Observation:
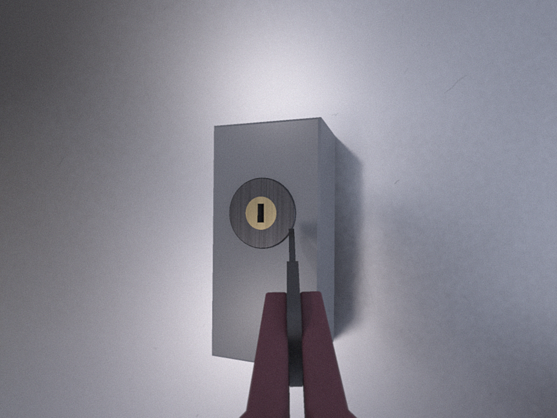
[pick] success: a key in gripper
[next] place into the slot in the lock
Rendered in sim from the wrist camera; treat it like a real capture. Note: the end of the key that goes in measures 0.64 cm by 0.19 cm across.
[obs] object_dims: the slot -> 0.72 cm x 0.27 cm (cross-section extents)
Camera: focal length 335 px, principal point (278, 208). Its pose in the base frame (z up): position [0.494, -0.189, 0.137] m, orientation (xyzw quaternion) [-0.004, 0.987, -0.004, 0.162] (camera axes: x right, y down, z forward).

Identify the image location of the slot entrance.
(260, 213)

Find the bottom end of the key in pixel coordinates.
(291, 230)

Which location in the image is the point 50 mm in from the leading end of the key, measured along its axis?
(295, 357)

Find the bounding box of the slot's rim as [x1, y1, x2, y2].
[257, 203, 264, 222]

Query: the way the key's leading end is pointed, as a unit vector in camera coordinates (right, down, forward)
[0.02, -0.50, 0.87]

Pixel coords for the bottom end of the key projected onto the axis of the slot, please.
(255, 213)

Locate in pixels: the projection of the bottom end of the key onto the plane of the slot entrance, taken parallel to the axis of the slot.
(295, 230)

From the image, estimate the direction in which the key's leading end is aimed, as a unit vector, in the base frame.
[0.26, -0.50, -0.82]

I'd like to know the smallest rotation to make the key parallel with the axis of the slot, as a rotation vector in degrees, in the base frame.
[31, 16, 0]

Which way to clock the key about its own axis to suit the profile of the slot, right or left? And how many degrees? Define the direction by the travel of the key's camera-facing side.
left, 2°

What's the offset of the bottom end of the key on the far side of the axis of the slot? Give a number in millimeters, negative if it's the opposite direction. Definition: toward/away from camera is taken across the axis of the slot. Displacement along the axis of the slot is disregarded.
-13

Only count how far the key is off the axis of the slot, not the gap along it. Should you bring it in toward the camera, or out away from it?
Out away from it

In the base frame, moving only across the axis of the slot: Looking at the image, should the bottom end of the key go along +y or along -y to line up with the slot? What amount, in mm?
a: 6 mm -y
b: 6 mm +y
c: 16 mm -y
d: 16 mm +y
a

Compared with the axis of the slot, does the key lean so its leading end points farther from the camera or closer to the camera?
farther

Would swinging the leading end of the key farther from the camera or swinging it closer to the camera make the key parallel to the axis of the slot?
closer

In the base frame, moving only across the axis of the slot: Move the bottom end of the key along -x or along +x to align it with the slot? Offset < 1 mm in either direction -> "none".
+x

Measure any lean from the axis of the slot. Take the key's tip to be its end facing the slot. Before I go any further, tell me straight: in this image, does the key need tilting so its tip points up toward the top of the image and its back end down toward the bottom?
No

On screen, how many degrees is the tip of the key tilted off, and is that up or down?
32°, up

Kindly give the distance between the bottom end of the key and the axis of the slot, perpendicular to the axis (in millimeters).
15 mm
